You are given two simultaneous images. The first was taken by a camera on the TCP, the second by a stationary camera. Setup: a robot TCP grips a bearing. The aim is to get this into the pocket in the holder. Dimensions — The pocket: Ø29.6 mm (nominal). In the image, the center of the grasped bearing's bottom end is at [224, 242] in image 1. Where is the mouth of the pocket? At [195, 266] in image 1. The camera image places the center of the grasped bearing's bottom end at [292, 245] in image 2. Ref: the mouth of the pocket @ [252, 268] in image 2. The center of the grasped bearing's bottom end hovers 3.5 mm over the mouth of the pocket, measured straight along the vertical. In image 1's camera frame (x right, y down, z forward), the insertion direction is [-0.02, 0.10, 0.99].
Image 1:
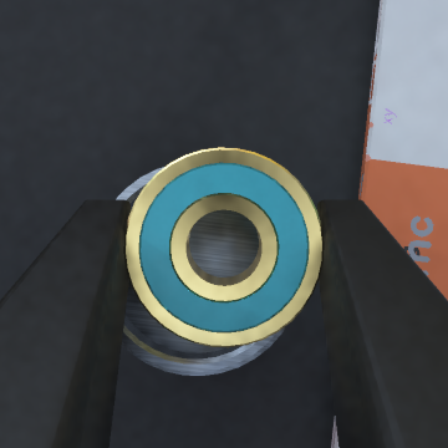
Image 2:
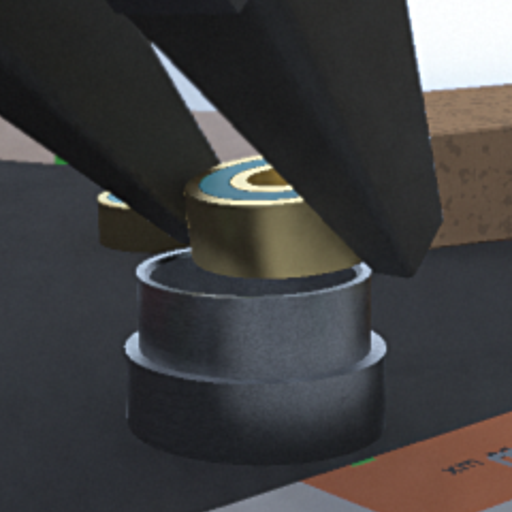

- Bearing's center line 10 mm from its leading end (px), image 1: [224, 247]
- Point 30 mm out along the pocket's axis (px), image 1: [191, 262]
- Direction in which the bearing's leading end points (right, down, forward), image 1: [0.00, -0.02, 1.00]
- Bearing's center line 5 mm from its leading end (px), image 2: [288, 212]
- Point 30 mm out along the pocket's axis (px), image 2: [248, 62]
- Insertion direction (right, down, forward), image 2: [0.05, 0.98, 0.18]
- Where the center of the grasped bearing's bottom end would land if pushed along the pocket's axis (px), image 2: [292, 268]
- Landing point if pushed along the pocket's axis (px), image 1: [223, 243]
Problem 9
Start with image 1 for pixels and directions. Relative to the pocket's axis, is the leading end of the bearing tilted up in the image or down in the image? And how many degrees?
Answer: Up, 7 degrees
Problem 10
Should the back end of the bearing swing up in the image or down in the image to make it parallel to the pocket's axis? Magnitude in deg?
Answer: Up, 7 degrees
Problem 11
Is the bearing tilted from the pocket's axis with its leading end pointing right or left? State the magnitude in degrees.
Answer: Right, 1 degree
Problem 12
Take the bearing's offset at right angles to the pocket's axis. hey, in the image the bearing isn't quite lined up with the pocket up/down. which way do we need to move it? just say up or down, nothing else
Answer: down
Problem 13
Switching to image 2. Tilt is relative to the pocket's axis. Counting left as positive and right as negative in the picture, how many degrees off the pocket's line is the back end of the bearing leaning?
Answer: 5°
